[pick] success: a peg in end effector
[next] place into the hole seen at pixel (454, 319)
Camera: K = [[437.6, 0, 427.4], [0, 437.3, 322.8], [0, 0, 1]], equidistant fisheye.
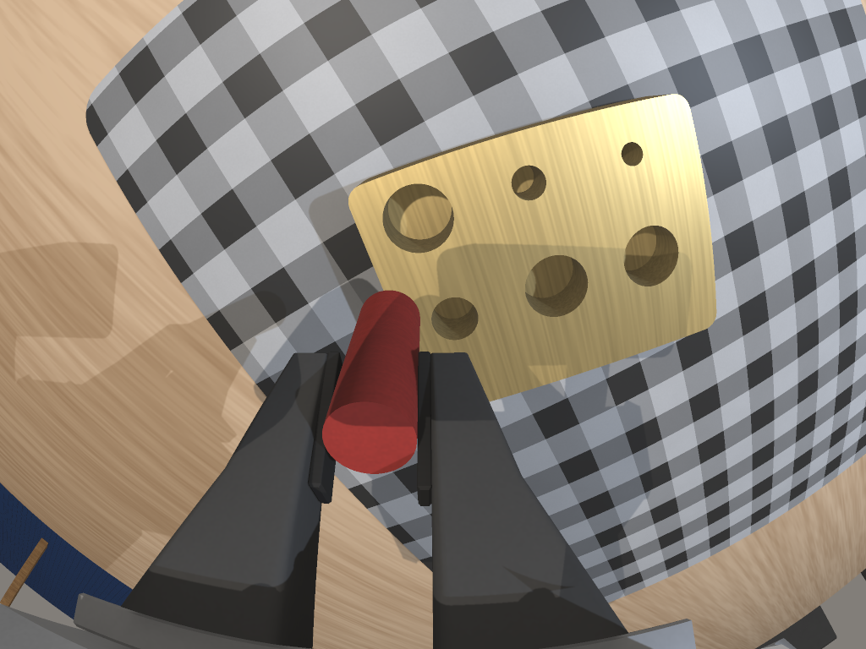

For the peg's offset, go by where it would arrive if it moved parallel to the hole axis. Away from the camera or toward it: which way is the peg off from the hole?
toward

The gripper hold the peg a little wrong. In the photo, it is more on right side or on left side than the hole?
Left side
